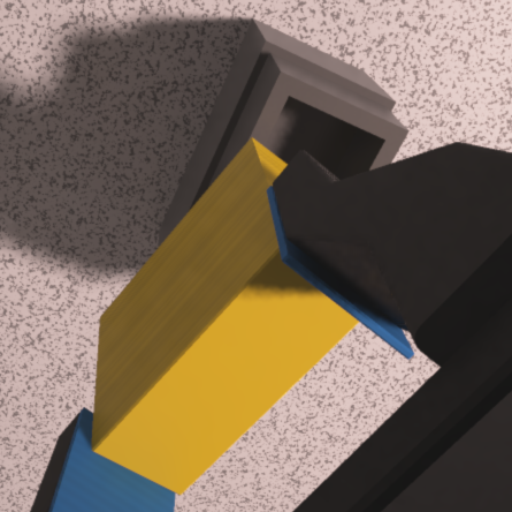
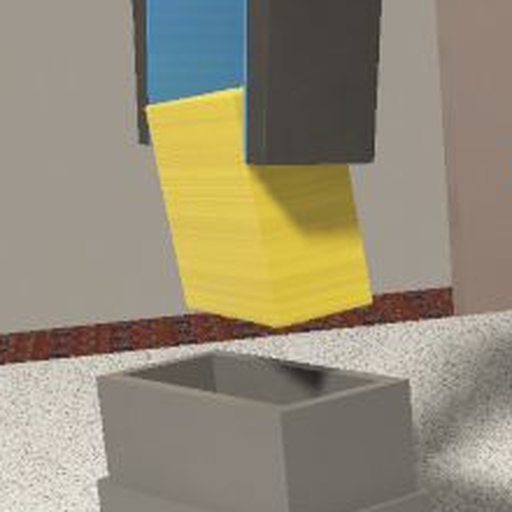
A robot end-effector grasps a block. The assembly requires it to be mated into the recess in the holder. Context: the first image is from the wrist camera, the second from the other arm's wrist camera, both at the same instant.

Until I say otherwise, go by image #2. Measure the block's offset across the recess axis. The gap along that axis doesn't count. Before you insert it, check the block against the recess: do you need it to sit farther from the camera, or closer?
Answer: Closer
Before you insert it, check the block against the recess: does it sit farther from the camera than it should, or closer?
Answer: Farther
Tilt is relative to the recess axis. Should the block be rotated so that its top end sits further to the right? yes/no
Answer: yes
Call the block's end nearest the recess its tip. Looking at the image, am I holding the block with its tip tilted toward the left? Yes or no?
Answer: No
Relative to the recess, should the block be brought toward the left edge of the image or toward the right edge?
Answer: It should be brought toward the left edge.
